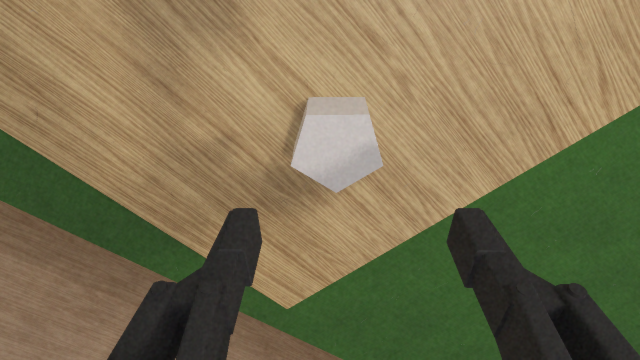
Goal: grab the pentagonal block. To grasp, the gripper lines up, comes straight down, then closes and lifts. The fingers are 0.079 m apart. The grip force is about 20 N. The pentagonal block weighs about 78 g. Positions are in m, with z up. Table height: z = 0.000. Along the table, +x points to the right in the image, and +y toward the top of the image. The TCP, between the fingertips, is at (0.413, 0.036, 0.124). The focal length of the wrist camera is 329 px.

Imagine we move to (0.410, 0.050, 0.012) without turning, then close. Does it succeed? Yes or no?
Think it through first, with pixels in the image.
Open fingertips: (281, 98) and (398, 97)
Their height above the table: 0.012 m
Way in: clear.
The fingers overlap it by 0.019 m from their tips.
Width at the pads: 0.042 m
Once gripped, the pads press on it about 20° from head-on.
Weight: about 78 g
Center of mass: (336, 141), 0.027 m horizontally from the middle of where it's gripped
The pads can hold that.
Answer: Yes

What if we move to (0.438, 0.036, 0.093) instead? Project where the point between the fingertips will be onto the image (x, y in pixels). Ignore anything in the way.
(399, 184)

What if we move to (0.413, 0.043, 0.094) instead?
(351, 172)

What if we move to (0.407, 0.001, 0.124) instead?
(336, 280)

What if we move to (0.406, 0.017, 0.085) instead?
(334, 203)
